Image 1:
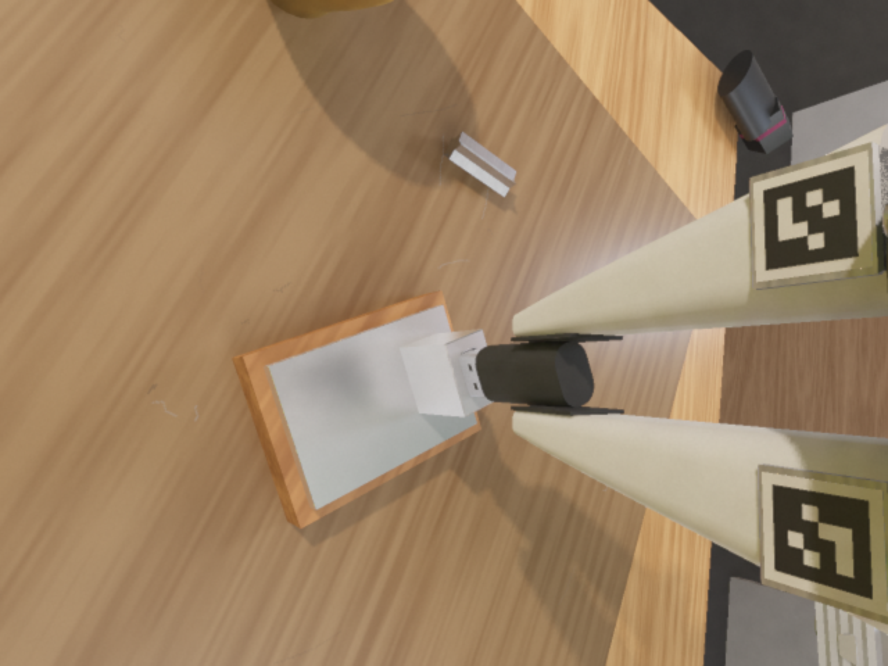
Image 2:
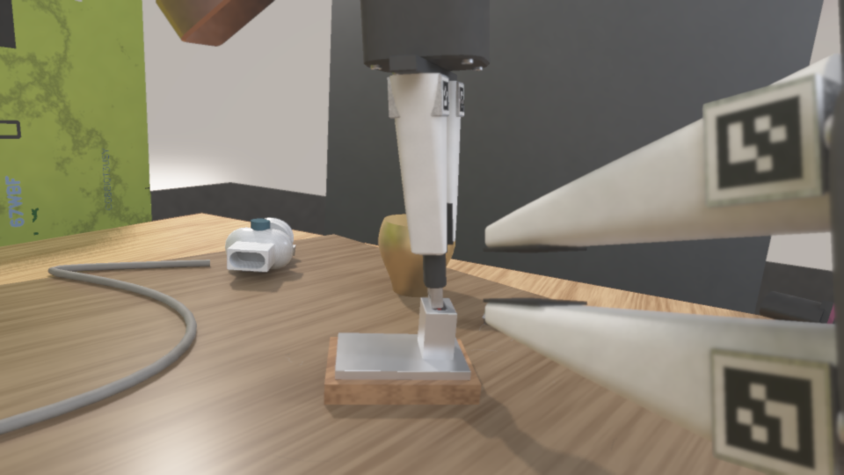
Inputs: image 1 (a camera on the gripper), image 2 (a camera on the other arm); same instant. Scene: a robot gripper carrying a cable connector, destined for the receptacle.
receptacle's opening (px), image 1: [474, 372]
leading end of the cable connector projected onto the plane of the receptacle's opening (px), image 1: [470, 373]
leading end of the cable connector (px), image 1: [471, 373]
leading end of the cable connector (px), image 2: [435, 304]
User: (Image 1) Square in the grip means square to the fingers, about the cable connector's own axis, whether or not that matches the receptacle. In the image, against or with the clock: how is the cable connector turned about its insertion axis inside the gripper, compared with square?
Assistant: against the clock
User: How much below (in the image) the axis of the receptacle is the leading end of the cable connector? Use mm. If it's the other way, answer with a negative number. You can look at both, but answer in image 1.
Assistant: 0.4
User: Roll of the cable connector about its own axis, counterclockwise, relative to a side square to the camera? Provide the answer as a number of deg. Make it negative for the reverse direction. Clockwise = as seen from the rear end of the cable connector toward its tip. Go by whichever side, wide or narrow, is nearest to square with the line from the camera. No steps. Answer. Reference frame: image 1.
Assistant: 20.0
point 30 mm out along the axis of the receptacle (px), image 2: [443, 248]
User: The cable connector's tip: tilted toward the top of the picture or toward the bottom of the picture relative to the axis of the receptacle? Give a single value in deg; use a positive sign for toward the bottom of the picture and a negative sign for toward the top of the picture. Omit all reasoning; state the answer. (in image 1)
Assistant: -0.7
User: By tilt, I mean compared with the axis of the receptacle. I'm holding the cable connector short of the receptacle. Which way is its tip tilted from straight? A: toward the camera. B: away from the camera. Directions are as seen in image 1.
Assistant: B
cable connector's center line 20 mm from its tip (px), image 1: [513, 373]
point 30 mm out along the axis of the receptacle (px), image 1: [548, 370]
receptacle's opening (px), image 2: [438, 305]
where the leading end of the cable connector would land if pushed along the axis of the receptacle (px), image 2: [435, 305]
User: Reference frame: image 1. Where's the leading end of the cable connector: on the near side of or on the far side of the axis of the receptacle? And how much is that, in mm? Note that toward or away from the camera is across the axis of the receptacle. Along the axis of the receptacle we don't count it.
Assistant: near side, 1.5 mm
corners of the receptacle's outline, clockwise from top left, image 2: [430, 300], [442, 300], [446, 310], [433, 309]
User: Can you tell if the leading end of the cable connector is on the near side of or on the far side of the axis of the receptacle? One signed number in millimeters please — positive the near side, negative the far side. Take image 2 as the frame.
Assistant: 0.1
